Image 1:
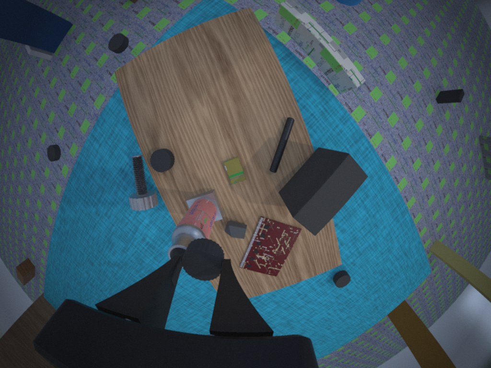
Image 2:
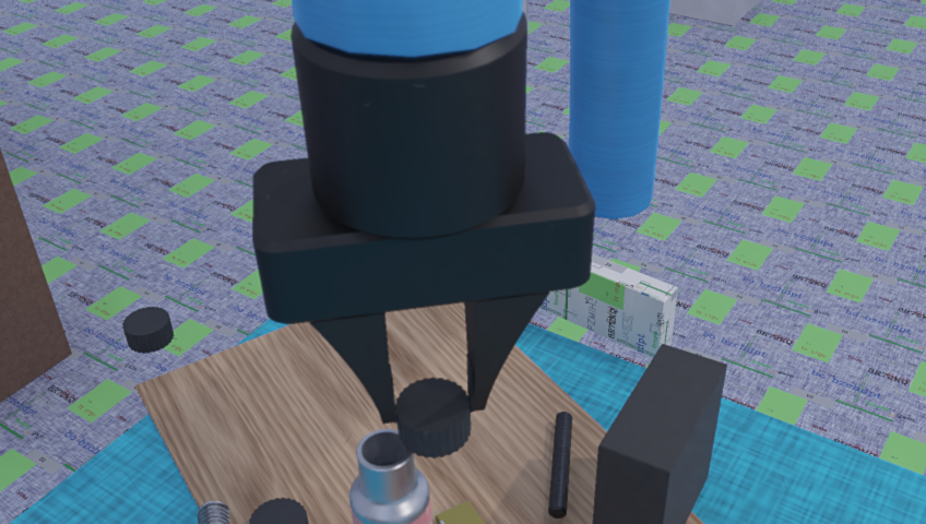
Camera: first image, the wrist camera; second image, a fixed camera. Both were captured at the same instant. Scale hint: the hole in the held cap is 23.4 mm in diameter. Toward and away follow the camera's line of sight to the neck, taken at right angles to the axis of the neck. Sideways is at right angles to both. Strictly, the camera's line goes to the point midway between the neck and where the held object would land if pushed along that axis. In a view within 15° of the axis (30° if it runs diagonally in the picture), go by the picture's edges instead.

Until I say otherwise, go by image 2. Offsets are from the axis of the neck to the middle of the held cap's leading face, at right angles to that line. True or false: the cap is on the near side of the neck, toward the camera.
False
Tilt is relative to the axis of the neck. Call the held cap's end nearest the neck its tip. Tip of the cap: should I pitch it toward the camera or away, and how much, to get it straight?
Toward, 3°
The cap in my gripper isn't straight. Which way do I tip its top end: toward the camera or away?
Away from the camera.
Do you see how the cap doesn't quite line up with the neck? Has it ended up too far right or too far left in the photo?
It's ended up too far right.
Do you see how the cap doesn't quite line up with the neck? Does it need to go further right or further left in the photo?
It needs to go further left.
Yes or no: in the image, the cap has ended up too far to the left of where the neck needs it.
No
